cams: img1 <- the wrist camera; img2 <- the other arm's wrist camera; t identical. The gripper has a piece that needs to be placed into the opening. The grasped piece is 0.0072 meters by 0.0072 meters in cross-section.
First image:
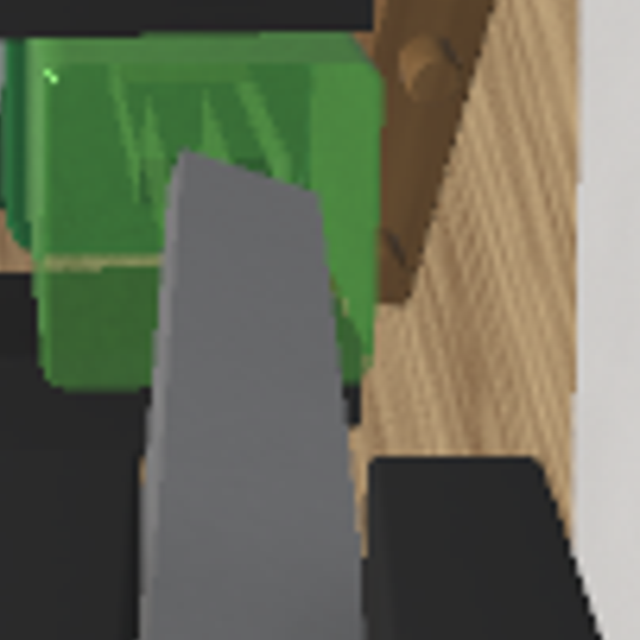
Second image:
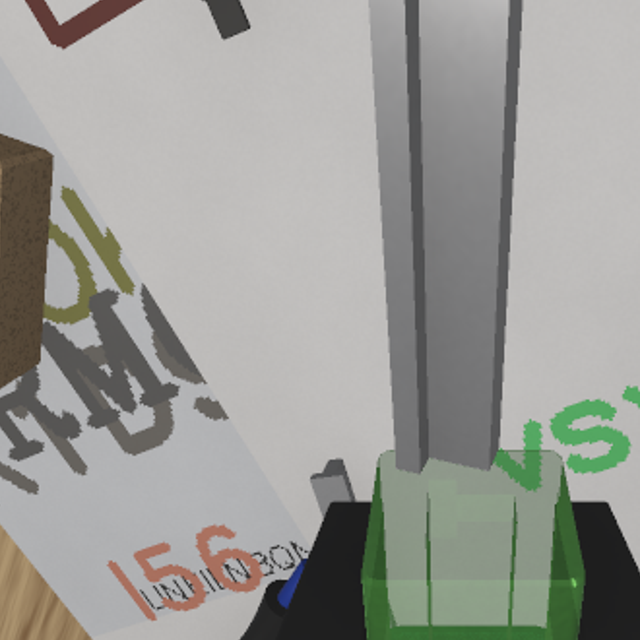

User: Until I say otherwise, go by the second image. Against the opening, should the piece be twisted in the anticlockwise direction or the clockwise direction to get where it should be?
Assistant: anticlockwise
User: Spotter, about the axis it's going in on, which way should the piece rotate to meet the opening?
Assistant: Counterclockwise
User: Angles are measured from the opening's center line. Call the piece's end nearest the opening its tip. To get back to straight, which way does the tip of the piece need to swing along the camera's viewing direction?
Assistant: Toward the camera
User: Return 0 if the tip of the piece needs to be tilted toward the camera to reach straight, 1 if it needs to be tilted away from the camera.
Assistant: 0
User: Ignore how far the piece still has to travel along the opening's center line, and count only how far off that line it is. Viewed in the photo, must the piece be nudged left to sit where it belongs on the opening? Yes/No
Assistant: No
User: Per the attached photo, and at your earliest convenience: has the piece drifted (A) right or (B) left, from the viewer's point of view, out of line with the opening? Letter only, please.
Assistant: B
